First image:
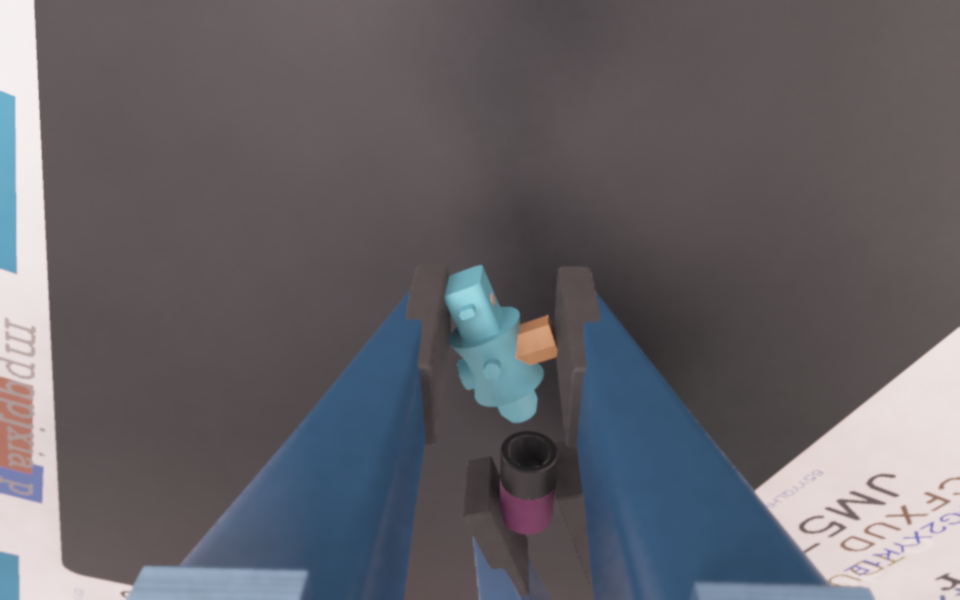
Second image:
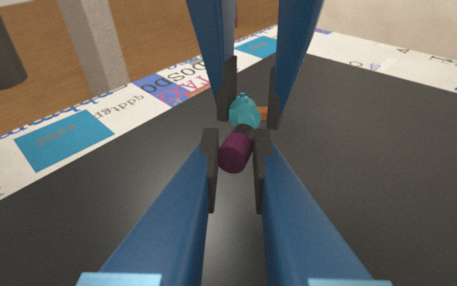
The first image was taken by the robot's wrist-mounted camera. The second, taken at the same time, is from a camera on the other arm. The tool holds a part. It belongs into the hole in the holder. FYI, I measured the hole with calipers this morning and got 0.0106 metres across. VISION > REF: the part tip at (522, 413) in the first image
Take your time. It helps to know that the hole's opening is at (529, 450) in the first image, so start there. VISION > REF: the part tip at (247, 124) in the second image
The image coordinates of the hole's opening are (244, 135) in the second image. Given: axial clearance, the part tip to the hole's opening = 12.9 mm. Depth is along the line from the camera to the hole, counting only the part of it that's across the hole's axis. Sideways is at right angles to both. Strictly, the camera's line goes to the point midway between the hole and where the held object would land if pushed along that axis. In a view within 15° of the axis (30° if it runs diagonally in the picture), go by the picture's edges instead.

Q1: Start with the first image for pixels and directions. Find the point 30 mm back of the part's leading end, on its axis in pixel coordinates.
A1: (476, 310)

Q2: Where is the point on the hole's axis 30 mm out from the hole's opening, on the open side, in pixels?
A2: (533, 358)

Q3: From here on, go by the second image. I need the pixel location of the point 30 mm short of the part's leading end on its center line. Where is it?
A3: (242, 108)

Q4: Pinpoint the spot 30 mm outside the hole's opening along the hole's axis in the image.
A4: (258, 112)

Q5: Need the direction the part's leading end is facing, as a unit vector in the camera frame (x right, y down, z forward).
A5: [0.05, 0.41, -0.91]

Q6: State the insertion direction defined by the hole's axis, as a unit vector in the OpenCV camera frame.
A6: [-0.33, 0.50, -0.80]

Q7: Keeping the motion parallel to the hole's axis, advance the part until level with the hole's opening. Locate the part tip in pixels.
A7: (240, 135)

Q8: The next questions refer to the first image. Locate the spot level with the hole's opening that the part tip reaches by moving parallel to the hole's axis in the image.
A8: (520, 450)

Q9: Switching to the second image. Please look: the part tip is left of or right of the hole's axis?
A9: left

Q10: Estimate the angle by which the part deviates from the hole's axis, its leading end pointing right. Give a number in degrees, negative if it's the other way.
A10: 16

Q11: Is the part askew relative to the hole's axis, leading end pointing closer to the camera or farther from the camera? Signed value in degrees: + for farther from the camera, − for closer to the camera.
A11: -17

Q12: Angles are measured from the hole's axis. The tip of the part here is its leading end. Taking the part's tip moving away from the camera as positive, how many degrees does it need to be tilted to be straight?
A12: 17°
